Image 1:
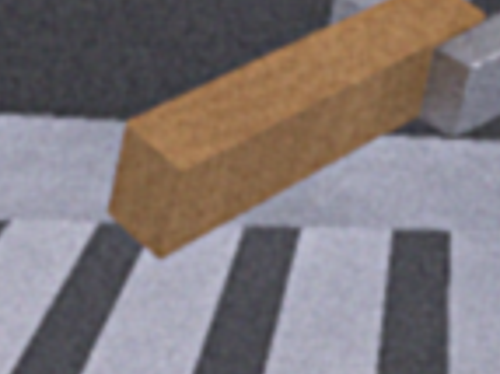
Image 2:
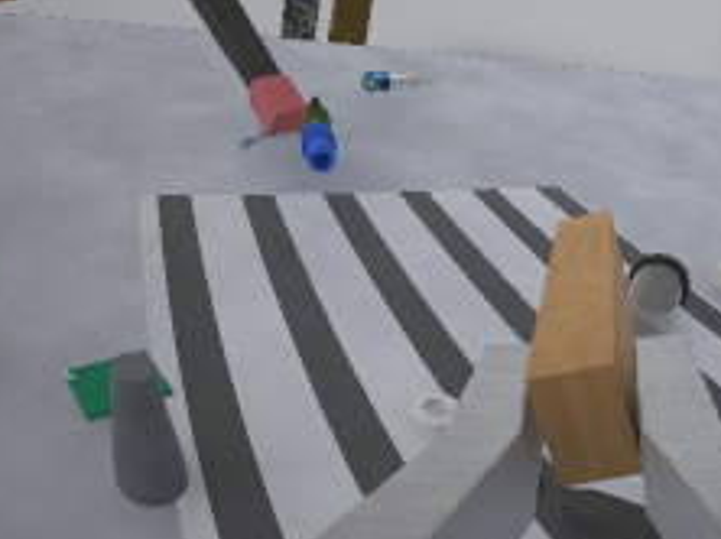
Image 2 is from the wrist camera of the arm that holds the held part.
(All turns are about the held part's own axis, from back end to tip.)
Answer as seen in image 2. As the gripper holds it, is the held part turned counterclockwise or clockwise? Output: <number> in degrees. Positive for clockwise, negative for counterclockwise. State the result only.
-9

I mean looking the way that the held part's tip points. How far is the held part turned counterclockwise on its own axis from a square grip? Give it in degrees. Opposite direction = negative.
9

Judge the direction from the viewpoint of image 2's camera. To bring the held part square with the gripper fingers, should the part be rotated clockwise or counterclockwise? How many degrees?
9 deg clockwise

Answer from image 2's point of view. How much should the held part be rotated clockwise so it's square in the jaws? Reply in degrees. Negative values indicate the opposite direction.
9
